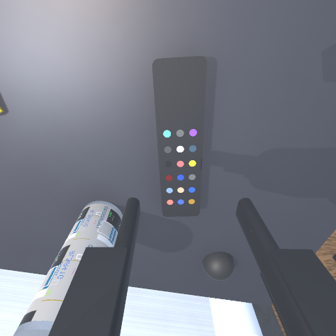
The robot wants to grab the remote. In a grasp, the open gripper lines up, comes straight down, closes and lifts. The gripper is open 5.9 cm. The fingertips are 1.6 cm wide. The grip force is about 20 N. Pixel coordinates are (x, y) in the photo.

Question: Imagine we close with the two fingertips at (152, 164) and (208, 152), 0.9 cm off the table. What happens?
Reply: It's held firmly, and lifts cleanly.
